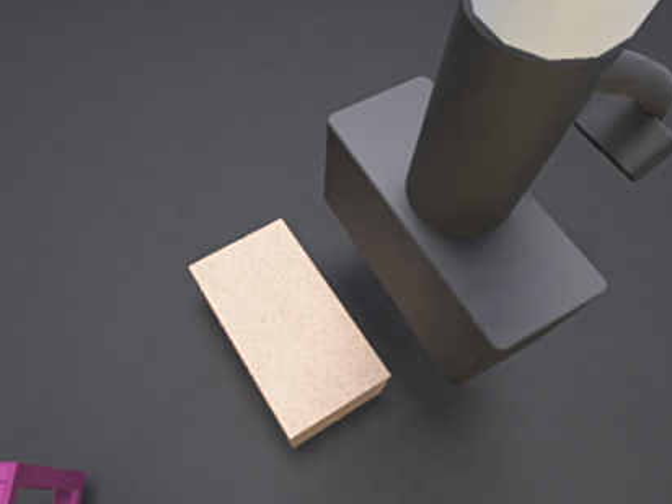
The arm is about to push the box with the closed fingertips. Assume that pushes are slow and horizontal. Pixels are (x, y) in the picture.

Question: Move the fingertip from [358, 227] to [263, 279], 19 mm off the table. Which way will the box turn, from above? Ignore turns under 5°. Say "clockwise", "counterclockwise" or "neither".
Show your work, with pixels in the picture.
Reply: In the picture, it goes mostly left.
The center of mass is at [286, 331].
The push's line passes above the center of mass.
Pushing left, above the center of mass, turns it counterclockwise.
Answer: counterclockwise
